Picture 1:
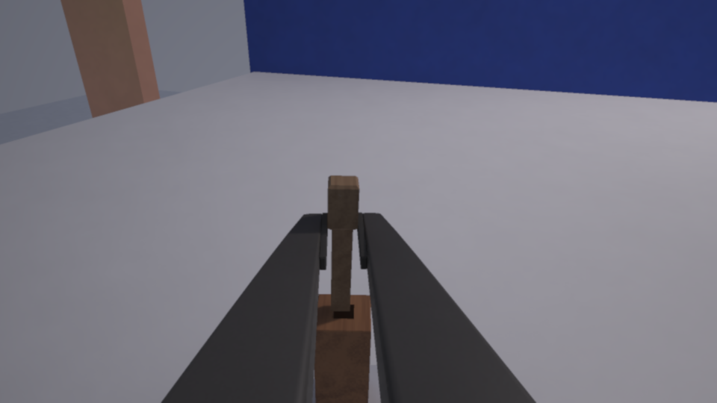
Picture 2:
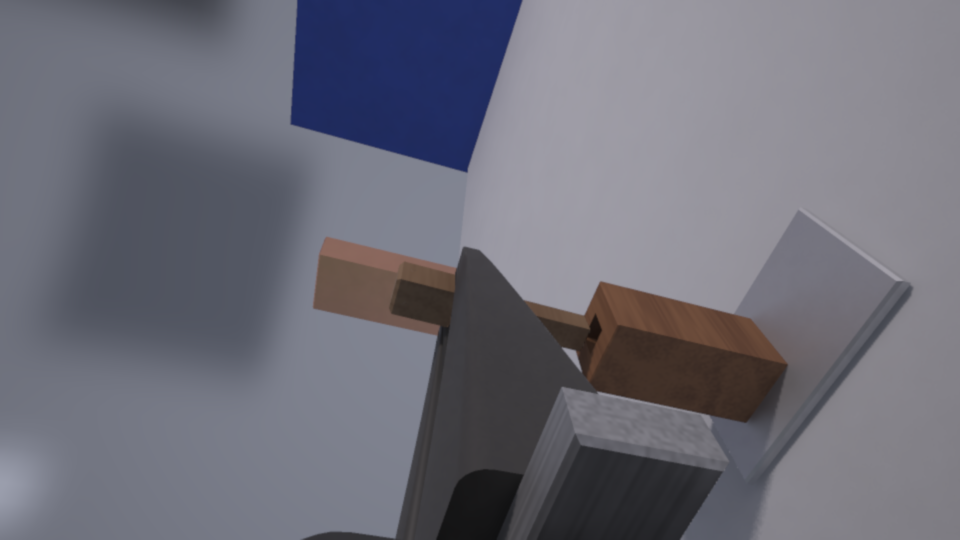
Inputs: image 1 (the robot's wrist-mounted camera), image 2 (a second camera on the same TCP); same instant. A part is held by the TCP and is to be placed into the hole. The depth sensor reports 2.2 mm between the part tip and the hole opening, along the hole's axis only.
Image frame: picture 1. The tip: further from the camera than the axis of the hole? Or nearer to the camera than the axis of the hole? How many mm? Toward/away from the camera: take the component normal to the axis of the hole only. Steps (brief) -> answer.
Picture 1: tip at [340, 305], hole at [343, 311]
Picture 2: tip at [583, 333], hole at [593, 333]
Let g be the gap along the axis, d the offset away from picture 1's camera, and s the offset to the right in picture 1
s ≈ -1.3 mm
In picture 1 it looks 2.3 mm out along the axis: 0.76 g + 0.65 d = 2.3
In picture 2 it looks 0.7 mm across the axis (down is positive): -0.48 d - 0.88 s = 0.7
Solving: g = 2.2 mm, d = 0.9 mm
=> 0.9 mm further

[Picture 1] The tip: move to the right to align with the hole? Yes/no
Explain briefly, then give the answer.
Tip at [340, 305], hole at [343, 311]
Gap along the axis ≈ 2.2 mm
Pushed straight in, it lands at [340, 309]
Its miss has a component of 3.2 px to the left
Scale that way ≈ 2.44 px/mm
Offset = 3.2 / 2.44 = 1.3 mm
=> yes

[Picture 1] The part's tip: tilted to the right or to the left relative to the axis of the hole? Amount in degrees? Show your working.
Tip at [340, 305]
50 mm back along its center line: [343, 194]
If it were straight, that would be at [340, 194]
The difference has a component of 3.0 px to the right
At about 2.82 px/mm, that's 3.0 / 2.82 = 1.1 mm
Its back end leans asin(1.1 / 50) = 1° that way, so its tip points to the left
=> 1 degree left
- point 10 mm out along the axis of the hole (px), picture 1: [343, 291]
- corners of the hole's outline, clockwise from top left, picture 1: [333, 304], [354, 304], [353, 318], [331, 318]
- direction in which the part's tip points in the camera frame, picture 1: [-0.04, 0.90, 0.44]
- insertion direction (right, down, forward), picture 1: [-0.02, 0.90, 0.45]
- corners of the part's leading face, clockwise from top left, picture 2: [585, 318], [590, 330], [581, 349], [576, 336]
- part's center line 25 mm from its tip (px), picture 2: [501, 313]
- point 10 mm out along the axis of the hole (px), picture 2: [560, 325]
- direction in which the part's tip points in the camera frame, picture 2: [0.95, 0.25, 0.18]
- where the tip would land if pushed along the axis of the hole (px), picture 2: [590, 335]
